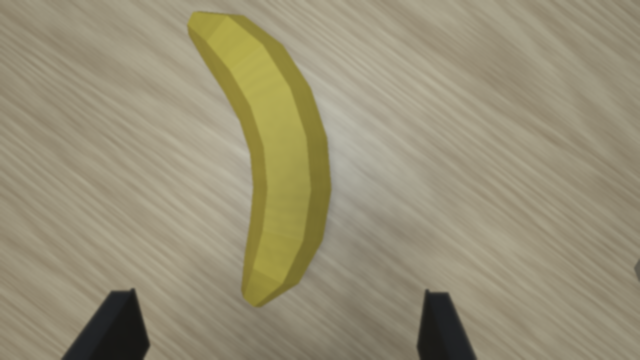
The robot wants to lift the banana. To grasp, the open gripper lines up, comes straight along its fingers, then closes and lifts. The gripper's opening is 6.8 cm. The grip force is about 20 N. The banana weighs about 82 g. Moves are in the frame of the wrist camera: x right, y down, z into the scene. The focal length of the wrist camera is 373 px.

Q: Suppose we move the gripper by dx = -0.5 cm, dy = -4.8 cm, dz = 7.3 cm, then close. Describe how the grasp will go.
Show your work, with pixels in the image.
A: Open fingertips: [211, 148] and [365, 148]
Their height above the table: 1.4 cm
Way in: clear.
The fingers overlap it by 2.2 cm from their tips.
Width at the pads: 3.6 cm
Once gripped, the pads press on it about 20° from head-on.
Weight: about 82 g
Center of mass: [272, 149]
The pads can hold that.
Answer: It's held firmly, and lifts cleanly.

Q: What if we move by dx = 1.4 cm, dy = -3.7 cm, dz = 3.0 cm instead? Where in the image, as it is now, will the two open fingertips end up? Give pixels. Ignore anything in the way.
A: [229, 171] and [438, 172]

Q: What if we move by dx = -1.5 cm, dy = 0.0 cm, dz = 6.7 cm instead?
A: [182, 259] and [342, 260]

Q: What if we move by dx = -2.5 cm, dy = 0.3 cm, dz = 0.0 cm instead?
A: [43, 330] and [319, 332]

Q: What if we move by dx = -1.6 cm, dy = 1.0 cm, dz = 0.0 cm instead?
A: [78, 357] and [355, 358]

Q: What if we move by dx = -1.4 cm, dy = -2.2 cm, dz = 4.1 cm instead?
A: [158, 214] and [349, 214]

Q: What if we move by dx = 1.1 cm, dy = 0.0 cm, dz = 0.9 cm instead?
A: [200, 305] and [453, 307]
